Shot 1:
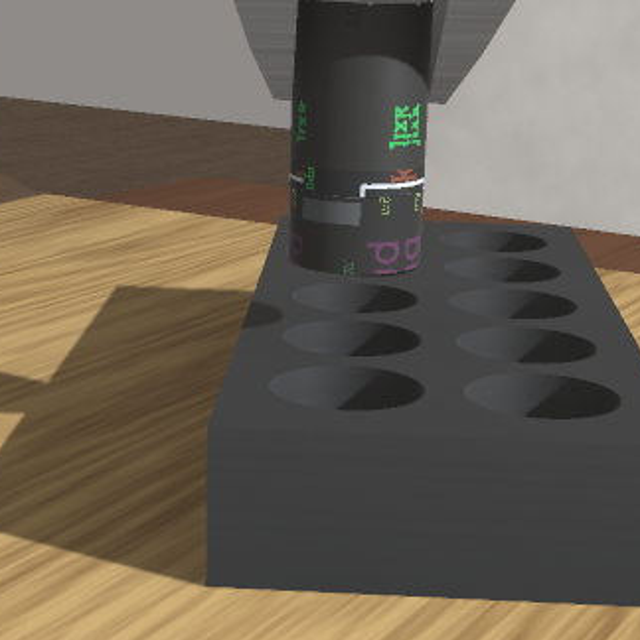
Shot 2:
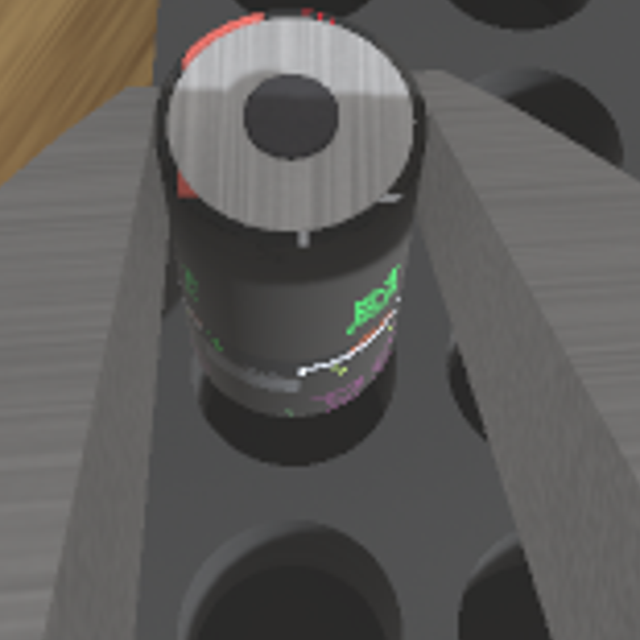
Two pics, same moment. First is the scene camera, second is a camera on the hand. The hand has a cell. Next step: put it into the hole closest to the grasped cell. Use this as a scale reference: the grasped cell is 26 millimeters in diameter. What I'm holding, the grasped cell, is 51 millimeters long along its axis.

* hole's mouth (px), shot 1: [351, 337]
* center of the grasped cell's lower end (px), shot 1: [353, 261]
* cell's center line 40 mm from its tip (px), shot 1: [361, 53]
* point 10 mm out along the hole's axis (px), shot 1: [353, 288]
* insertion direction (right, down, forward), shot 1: [-0.03, 0.94, 0.34]
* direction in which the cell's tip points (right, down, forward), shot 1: [-0.03, 0.94, 0.34]
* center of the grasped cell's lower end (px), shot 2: [292, 318]
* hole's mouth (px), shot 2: [294, 365]
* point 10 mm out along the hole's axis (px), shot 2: [294, 338]
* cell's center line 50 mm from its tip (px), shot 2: [291, 119]
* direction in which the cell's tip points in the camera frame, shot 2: [-0.04, 0.50, 0.87]
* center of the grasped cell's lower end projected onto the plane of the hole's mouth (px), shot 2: [292, 360]
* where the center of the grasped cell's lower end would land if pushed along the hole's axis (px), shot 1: [350, 336]

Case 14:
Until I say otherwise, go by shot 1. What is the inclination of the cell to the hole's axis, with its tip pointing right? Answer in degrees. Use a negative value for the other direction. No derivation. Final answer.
0

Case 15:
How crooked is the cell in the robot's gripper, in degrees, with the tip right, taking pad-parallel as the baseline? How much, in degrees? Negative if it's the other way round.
0

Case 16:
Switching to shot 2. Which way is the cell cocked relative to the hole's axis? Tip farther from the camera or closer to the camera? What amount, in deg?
0 deg
